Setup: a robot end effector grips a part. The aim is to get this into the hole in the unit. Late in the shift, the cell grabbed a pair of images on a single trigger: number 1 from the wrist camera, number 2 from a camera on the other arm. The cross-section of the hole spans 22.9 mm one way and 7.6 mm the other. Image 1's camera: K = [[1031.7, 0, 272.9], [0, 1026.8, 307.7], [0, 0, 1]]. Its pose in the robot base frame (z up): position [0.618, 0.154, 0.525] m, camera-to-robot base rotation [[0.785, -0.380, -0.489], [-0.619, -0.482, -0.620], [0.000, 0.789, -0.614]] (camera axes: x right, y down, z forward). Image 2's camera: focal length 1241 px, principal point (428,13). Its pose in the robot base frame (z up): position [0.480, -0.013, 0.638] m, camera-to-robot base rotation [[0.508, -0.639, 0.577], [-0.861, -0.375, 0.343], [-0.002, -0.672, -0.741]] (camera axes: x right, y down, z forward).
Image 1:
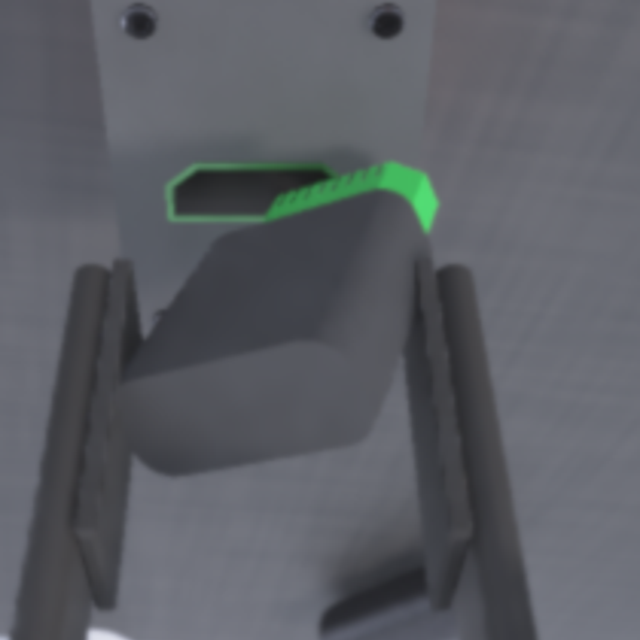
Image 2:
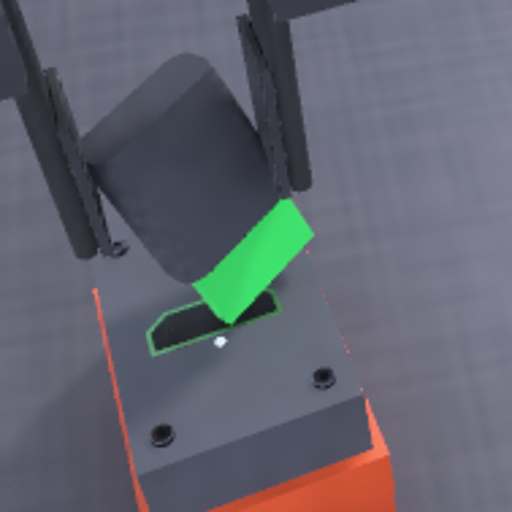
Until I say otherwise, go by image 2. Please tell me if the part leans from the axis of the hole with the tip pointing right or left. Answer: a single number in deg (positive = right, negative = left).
+16.8
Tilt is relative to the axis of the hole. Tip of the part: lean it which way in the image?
Left
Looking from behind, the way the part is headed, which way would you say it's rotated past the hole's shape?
Counterclockwise.
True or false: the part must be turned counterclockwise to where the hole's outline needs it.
False
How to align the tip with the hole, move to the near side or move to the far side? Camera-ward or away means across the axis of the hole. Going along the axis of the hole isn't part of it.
Near side
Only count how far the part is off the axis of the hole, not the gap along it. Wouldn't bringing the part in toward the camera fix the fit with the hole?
Yes
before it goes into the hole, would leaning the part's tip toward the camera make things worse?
yes
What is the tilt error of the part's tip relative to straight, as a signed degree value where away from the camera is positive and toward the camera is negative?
-6.4°
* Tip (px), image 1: (344,203)
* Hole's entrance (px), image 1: (259,192)
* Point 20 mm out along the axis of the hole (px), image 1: (258,289)
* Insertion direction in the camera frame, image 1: [0.00, -0.65, 0.76]
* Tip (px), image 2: (262,273)
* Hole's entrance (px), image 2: (212,316)
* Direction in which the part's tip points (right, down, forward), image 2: [0.38, 0.75, 0.55]
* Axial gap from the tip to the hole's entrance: 4.9 mm
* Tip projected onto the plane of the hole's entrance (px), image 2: (266,290)
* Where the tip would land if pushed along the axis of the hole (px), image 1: (342,181)
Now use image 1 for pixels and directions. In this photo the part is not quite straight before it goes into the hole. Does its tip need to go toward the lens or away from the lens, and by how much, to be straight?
Toward the lens, 8.1°
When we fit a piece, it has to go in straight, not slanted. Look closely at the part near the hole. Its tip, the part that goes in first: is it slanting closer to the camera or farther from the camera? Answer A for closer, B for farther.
B
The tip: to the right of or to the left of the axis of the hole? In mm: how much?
Right, 10.8 mm
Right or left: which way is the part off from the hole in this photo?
It's off to the right.
